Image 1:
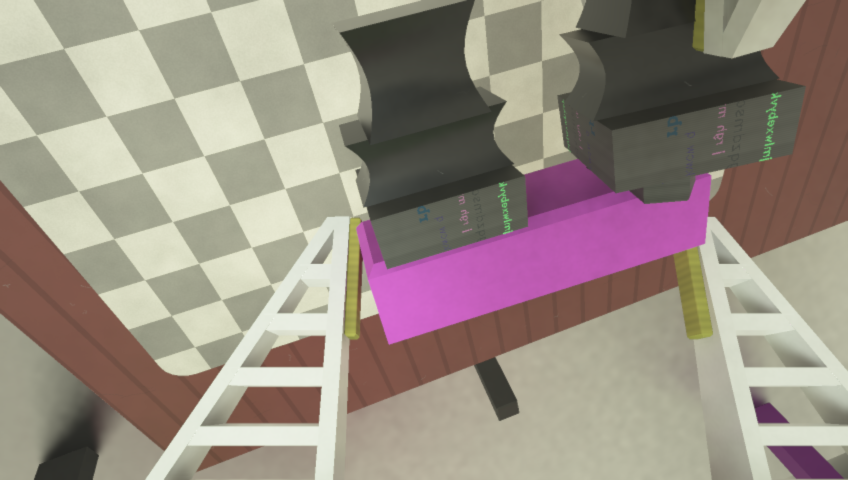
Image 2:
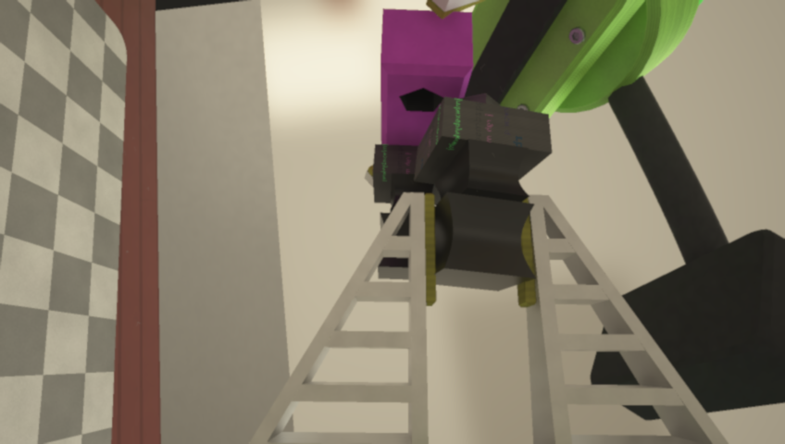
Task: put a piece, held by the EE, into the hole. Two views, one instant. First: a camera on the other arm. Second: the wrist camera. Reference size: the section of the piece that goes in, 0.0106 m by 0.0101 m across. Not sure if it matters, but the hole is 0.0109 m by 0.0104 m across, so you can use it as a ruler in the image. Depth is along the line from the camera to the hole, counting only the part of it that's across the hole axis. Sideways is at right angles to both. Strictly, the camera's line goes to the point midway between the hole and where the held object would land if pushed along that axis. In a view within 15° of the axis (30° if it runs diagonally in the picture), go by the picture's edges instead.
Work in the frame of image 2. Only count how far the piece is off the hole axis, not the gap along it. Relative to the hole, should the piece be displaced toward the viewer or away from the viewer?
Toward the viewer
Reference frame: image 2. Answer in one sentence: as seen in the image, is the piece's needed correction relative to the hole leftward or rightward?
Its needed correction is leftward.
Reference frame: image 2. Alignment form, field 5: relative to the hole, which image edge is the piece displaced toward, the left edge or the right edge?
Right edge
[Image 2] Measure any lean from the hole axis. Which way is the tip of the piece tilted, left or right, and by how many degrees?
Right, 2 degrees
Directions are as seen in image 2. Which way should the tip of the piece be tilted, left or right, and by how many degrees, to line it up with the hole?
Left, 2 degrees
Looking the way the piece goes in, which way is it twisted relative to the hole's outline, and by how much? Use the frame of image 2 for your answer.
Clockwise, 9°
